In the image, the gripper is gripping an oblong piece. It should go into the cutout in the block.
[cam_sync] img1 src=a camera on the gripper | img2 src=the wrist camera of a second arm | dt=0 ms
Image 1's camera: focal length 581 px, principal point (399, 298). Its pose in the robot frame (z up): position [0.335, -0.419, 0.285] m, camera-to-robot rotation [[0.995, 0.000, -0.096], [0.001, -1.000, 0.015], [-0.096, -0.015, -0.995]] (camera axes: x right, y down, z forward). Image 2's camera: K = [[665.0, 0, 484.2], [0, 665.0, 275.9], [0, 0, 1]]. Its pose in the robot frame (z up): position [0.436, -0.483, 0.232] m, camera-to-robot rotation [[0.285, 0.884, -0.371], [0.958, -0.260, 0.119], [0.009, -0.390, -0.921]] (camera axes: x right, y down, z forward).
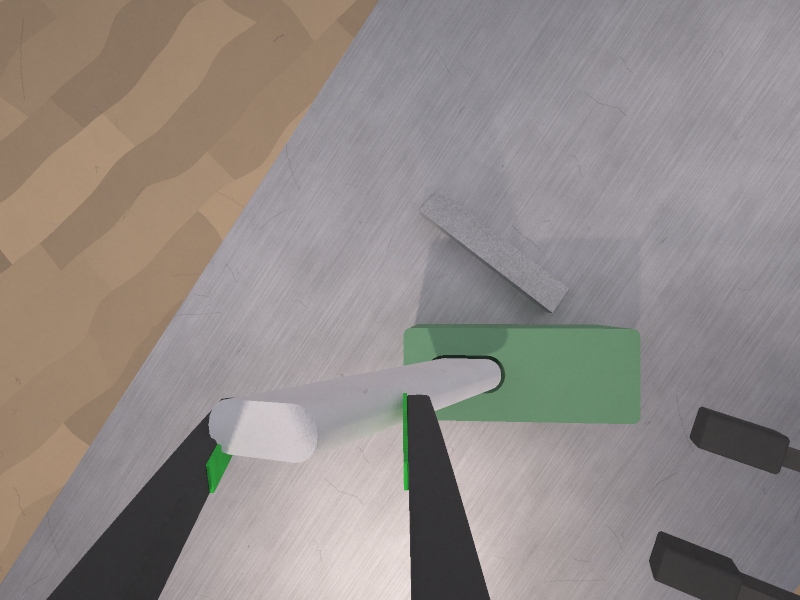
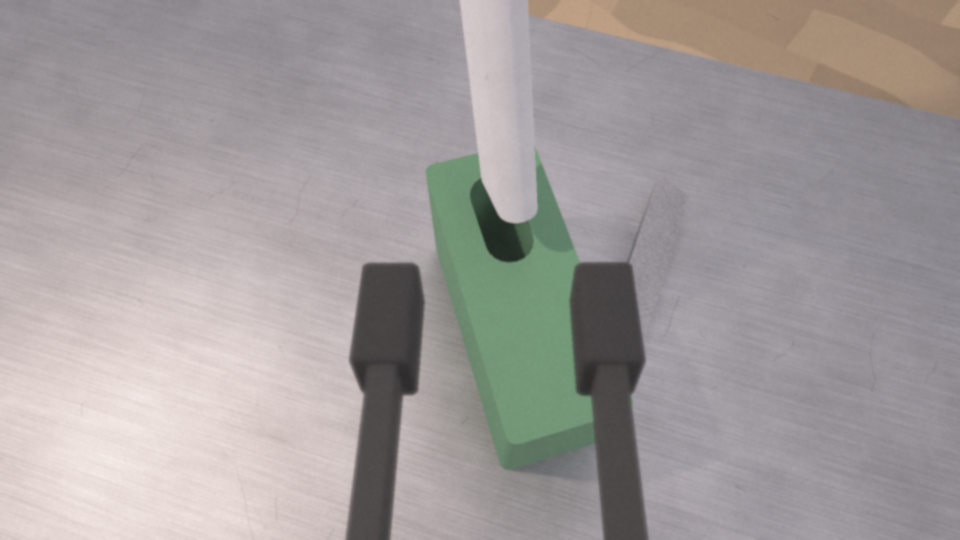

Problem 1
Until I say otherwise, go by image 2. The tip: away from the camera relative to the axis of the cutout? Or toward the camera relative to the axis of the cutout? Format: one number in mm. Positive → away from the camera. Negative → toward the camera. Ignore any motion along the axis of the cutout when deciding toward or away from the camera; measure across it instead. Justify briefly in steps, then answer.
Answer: Tip at (508, 192), cutout at (501, 217)
Gap along the axis ≈ 15.0 mm
Pushed straight in, it lands at (506, 215)
Its miss has a component of 2.2 px away from the camera
Scale that way ≈ 2.68 px/mm
Offset = 2.2 / 2.68 = 0.8 mm
Final answer: 0.8
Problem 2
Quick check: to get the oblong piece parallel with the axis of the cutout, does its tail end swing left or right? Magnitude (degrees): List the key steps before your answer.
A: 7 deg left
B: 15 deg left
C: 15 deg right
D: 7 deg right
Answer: Tip at (508, 192)
50 mm back along its center line: (495, 40)
If it were straight, that would be at (517, 87)
The difference has a component of 25.8 px left
At about 4.03 px/mm, that's 25.8 / 4.03 = 6.4 mm
Its tail end leans asin(6.4 / 50) = 7° that way, so its tip points right
Final answer: D
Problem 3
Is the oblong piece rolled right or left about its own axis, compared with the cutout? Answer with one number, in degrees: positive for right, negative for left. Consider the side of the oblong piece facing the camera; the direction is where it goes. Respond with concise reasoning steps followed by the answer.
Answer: Across its tip, its midline runs from (490, 197) to (526, 187)
Matched to the cutout, that would run from (490, 197) to (526, 188)
So it's rolled about 1° right
Final answer: 1
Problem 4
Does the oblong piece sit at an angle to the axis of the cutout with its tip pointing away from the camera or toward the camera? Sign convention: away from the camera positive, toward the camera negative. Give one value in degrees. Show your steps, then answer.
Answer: Tip at (508, 192)
50 mm back along its center line: (495, 40)
If it were straight, that would be at (517, 87)
The difference has a component of 55.4 px away from the camera
At about 3.21 px/mm, that's 55.4 / 3.21 = 17.3 mm
Its tail end leans asin(17.3 / 50) = 20° that way, so its tip points toward the camera
Final answer: -20
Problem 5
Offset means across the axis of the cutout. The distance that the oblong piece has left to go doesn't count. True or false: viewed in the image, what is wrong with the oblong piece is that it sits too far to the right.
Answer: True
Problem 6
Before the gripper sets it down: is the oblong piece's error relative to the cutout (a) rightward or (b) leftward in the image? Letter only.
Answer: a
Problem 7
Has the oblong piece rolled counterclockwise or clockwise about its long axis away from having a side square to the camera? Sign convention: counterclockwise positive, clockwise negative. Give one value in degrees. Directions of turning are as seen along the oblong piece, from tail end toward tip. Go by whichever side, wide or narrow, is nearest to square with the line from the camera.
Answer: 15
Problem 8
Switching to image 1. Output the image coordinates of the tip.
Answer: (465, 373)
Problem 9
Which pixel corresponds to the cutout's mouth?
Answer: (465, 374)
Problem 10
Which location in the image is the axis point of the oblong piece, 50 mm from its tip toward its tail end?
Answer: (410, 388)
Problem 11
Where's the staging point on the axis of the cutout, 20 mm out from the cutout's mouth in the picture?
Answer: (466, 380)
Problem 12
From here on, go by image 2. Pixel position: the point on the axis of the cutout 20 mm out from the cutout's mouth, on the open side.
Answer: (503, 186)
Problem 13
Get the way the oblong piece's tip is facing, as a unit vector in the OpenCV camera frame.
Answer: [0.09, 0.69, 0.72]
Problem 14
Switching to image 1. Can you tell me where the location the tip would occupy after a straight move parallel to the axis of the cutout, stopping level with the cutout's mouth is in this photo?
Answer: (464, 369)
